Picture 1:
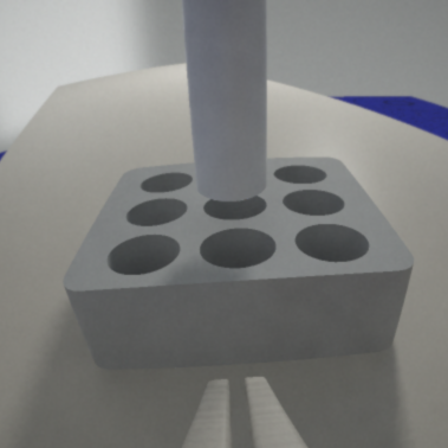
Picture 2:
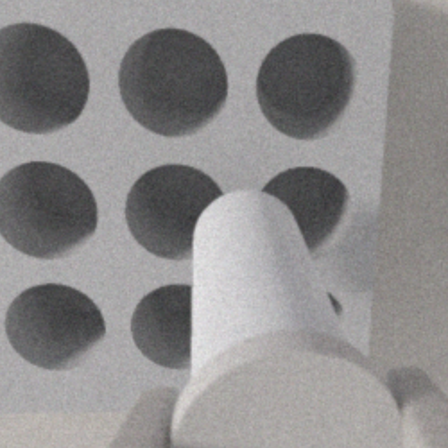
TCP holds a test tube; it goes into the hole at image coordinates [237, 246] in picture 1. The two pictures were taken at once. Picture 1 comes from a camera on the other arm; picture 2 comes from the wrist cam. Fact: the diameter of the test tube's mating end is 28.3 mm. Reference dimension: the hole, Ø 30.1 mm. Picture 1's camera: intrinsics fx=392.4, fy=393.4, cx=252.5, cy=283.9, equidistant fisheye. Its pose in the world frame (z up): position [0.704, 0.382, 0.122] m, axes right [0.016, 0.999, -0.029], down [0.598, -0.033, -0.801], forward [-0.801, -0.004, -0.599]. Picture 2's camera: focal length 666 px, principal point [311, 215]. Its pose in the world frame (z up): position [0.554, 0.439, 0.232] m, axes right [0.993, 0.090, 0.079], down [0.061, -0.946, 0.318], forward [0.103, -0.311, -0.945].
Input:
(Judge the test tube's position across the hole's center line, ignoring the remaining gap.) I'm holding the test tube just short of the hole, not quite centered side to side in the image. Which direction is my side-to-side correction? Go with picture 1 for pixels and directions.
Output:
Rightward.
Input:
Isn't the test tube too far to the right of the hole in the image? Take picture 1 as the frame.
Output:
No
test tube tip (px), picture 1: [231, 186]
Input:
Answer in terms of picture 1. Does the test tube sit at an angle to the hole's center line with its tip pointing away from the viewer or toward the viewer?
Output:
away
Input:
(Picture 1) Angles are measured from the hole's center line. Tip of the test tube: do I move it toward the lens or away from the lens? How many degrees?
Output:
Toward the lens, 4.7°
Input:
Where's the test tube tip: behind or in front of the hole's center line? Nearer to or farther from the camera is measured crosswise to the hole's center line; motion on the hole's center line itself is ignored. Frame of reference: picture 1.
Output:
behind
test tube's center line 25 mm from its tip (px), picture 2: [253, 275]
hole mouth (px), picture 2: [304, 215]
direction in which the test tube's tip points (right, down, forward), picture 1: [0.01, 0.75, 0.66]
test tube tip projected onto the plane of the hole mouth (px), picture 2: [247, 217]
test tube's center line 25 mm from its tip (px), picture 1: [229, 127]
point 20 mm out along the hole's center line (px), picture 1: [235, 199]
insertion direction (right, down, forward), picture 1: [0.03, 0.80, 0.60]
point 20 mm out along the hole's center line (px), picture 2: [309, 238]
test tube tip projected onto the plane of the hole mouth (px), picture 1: [234, 226]
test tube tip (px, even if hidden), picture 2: [246, 239]
